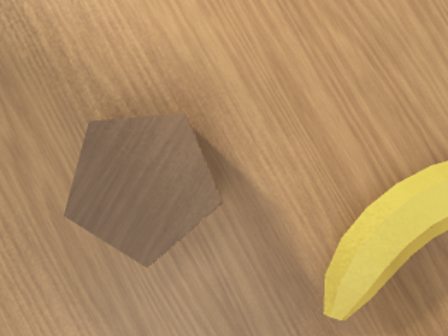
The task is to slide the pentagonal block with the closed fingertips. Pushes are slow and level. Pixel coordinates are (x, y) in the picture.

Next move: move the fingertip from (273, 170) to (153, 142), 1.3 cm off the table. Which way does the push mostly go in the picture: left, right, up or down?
left

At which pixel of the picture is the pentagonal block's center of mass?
(148, 184)

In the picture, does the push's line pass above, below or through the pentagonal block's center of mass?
Above it

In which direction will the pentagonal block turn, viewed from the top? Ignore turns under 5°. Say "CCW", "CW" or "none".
CCW
